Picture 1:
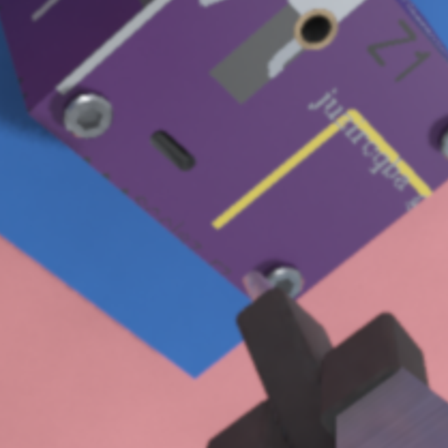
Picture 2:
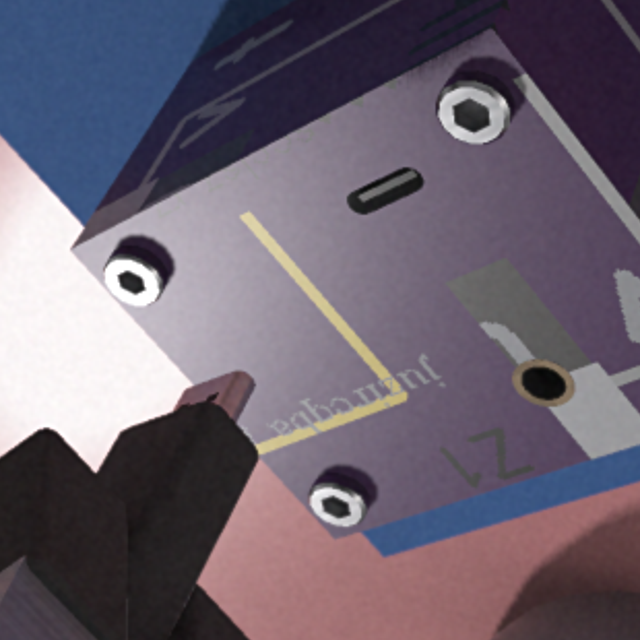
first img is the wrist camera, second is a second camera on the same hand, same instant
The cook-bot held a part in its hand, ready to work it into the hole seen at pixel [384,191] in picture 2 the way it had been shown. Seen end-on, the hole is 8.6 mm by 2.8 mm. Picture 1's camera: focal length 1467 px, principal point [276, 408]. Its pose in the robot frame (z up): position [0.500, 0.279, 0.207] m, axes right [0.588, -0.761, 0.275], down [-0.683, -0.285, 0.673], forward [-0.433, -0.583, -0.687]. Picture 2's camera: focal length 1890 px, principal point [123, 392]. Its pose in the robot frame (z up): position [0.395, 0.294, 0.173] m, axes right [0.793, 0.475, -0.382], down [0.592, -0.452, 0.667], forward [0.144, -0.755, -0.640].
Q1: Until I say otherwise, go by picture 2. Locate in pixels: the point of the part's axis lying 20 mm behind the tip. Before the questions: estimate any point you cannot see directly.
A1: [130, 552]
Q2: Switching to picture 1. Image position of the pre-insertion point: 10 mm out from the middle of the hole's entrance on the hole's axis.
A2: [190, 192]
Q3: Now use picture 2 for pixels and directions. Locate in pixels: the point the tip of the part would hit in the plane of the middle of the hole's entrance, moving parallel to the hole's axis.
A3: [300, 233]
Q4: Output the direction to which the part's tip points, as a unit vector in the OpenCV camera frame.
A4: [0.40, -0.67, 0.62]
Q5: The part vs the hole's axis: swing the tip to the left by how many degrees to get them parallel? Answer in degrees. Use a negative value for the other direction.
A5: 1
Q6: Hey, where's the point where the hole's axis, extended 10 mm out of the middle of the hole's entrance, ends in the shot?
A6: [351, 259]
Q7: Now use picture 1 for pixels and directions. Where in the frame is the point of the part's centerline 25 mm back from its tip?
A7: [323, 419]
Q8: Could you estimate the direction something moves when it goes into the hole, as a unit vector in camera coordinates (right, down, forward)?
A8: [-0.27, -0.67, 0.69]
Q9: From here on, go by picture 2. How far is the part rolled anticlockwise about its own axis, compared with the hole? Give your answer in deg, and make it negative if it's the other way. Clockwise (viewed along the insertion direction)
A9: -2
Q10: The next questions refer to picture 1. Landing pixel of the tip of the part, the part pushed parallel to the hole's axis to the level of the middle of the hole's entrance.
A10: [222, 193]
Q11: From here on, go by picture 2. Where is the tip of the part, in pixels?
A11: [219, 387]
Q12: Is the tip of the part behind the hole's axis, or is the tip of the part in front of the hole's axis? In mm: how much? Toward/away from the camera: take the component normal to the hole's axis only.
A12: Behind, 9.5 mm
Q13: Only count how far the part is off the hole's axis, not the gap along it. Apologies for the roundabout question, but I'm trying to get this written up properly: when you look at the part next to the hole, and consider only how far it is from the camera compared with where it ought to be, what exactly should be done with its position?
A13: Move it closer to the camera
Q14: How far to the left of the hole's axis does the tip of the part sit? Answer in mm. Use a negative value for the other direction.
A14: 5.2
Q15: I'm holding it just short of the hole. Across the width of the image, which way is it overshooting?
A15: To the left.
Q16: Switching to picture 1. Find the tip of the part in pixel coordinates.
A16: [264, 289]
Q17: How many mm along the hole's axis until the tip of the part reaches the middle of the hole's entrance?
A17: 22.2 mm
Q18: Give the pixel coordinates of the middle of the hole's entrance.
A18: [173, 150]
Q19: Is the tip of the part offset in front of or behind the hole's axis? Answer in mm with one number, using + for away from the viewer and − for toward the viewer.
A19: 10.1
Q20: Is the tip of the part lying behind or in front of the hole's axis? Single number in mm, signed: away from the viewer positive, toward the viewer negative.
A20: 10.1
